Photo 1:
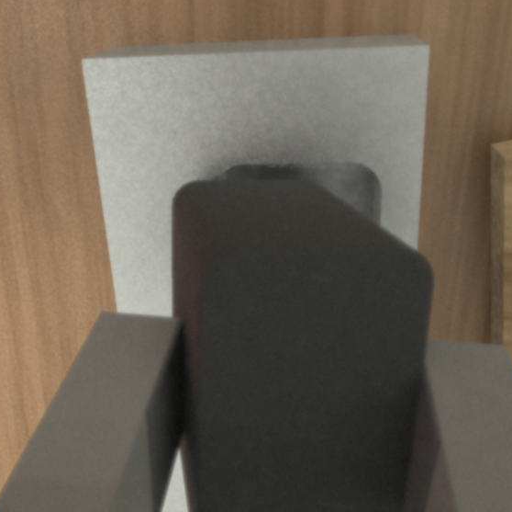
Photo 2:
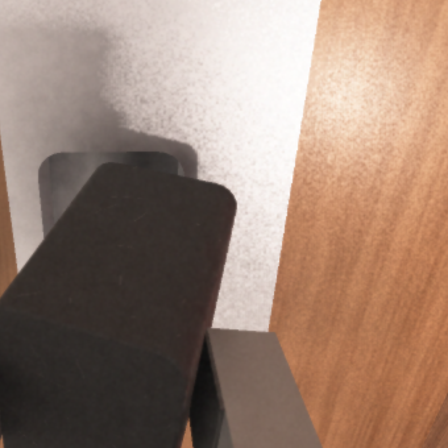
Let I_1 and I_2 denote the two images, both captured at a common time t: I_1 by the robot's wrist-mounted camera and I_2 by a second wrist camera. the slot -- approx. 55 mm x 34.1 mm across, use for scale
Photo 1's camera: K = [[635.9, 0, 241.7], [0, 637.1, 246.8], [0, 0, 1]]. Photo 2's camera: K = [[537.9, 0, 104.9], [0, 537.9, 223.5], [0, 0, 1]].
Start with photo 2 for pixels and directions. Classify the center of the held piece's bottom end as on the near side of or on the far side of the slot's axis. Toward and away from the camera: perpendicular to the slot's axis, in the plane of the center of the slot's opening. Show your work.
Photo 2: leading end at (154, 267), slot at (112, 253)
Photo 1: leading end at (248, 303), slot at (298, 286)
Let g be the gap along the axis, d the offset away from photo 2's camera, and s the offset to the right in photo 2
s ≈ 10.3 mm
In photo 2 it looks 2.5 mm out along the axis: 0.54 g + 0.84 d - 0.06 s = 2.5
In photo 1 it looks 4.6 mm out along the axis: 0.45 g - 0.89 d + 0.07 s = 4.6
Solving: g = 7.0 mm, d = -0.8 mm
Answer: Near side

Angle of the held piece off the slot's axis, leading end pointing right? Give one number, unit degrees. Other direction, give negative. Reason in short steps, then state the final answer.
Leading end at (154, 267)
30 mm back along its center line: (113, 360)
If it were straight, that would be at (158, 355)
The difference has a component of 45.0 px left
At about 5.17 px/mm, that's 45.0 / 5.17 = 8.7 mm
Its rear end leans asin(8.7 / 30) = 17° that way, so its leading end points right
Answer: +17

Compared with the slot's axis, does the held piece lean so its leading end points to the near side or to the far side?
Near side

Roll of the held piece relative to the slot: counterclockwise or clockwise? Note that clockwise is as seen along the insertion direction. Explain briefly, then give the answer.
Across its leading end, its midline runs from (93, 251) to (219, 283)
Matched to the slot, that would run from (93, 255) to (219, 279)
So it's rolled about 5° clockwise
Answer: Clockwise

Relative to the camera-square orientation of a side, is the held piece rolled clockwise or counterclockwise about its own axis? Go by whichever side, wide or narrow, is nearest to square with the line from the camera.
Counterclockwise
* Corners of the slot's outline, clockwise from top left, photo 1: (212, 164), (382, 161), (374, 393), (228, 389)
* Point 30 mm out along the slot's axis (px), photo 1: (292, 362)
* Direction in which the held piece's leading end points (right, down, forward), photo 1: [-0.18, -0.29, 0.94]
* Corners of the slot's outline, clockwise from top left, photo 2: (35, 152), (185, 151), (176, 338), (53, 336)
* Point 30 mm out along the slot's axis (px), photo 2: (106, 333)
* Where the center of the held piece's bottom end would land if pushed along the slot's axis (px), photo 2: (153, 251)
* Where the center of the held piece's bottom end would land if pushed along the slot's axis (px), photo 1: (251, 288)
